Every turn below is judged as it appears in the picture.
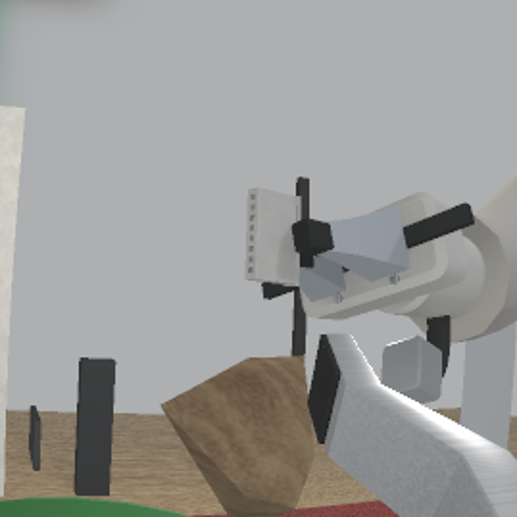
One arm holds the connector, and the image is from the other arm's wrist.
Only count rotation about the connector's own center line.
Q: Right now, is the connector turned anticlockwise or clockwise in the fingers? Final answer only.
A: Clockwise
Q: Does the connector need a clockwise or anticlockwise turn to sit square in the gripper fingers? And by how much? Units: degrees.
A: Anticlockwise, 14°
